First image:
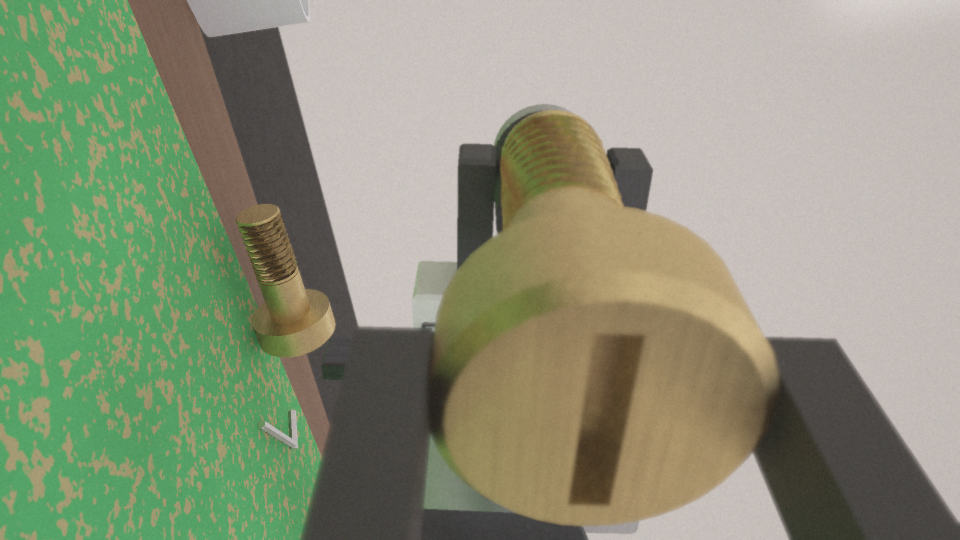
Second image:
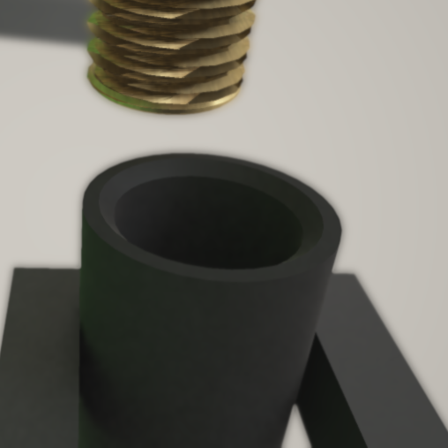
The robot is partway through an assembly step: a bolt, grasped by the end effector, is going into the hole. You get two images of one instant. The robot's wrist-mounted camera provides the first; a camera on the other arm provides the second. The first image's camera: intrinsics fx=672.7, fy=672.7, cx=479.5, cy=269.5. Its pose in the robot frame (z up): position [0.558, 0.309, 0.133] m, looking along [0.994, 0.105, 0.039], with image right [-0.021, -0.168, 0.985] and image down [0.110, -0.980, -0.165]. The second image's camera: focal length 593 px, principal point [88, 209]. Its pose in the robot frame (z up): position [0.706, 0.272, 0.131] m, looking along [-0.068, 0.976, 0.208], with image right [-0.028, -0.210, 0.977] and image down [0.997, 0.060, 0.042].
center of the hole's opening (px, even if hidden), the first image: [559, 220]
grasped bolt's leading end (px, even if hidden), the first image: [551, 156]
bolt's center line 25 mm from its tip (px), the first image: [563, 220]
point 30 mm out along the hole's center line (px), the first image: [576, 288]
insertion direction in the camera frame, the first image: [0.01, -0.46, 0.89]
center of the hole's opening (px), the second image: [208, 204]
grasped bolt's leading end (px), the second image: [163, 82]
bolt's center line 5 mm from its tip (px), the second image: [167, 43]
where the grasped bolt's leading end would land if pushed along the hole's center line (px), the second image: [158, 141]
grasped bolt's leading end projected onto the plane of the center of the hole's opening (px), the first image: [547, 144]
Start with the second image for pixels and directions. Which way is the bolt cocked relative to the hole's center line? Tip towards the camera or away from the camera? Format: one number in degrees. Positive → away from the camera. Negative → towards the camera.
6
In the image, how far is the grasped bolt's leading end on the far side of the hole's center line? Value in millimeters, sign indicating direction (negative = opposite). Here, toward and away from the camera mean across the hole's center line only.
15.8
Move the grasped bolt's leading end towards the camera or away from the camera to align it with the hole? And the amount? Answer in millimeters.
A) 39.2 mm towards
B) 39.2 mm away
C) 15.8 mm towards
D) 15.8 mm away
C
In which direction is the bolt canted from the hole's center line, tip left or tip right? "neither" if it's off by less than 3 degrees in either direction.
neither
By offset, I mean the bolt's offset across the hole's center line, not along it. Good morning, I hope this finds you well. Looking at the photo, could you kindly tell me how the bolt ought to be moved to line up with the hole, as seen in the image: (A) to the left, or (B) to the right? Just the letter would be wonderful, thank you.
B
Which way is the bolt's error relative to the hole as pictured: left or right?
Left
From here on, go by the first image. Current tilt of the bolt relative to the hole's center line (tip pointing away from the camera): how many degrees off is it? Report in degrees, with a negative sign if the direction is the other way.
-6
